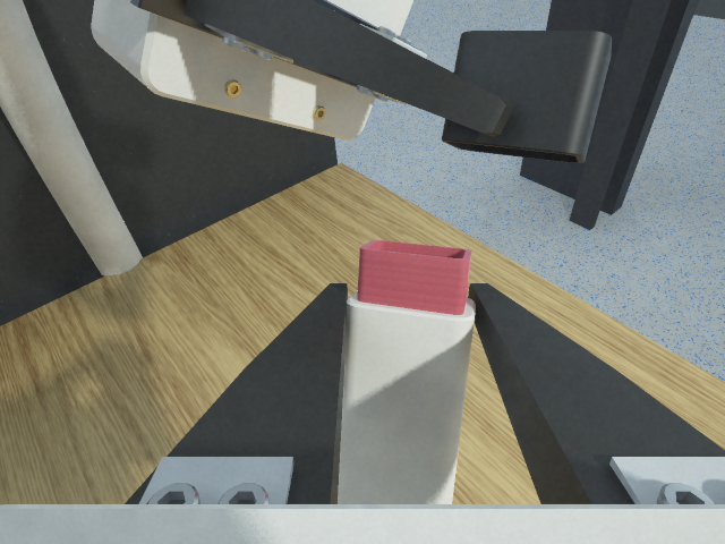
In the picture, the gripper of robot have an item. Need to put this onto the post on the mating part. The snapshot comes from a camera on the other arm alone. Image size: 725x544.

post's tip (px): (417,249)
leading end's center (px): (512,152)
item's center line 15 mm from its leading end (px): (528,77)
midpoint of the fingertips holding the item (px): (529,132)
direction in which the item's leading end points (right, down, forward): [-0.16, 0.97, 0.20]
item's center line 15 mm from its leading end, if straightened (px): (521,76)
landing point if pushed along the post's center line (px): (498,257)
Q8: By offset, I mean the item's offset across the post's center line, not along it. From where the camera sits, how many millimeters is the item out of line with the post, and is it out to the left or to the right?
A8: 18.2 mm, to the right
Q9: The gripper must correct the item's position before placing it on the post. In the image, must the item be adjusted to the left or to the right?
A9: To the left
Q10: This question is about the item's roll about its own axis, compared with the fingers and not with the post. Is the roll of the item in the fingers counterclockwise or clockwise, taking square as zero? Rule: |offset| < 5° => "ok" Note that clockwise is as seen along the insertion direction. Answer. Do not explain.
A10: counterclockwise
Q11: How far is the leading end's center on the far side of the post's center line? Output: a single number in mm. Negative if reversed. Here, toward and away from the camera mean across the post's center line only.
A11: -1.3
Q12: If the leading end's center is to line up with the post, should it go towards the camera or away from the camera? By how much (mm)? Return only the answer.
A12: 1.3 mm away
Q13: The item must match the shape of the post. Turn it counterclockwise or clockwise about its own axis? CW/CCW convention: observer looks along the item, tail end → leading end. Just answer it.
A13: counterclockwise
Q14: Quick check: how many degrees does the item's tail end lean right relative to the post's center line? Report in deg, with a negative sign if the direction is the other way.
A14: 5
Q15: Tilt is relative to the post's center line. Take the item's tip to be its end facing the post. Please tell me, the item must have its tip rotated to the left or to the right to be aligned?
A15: To the right.
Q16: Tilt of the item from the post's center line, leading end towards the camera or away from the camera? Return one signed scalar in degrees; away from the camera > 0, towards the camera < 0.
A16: -3
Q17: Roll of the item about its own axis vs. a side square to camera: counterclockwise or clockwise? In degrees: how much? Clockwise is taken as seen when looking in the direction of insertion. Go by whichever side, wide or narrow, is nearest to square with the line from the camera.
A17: 11° clockwise
